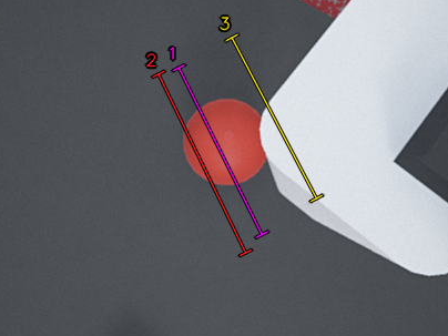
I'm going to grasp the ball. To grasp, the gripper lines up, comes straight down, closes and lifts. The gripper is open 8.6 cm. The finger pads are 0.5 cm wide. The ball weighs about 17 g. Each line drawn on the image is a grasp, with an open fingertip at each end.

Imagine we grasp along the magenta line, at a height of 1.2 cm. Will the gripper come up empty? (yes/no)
no
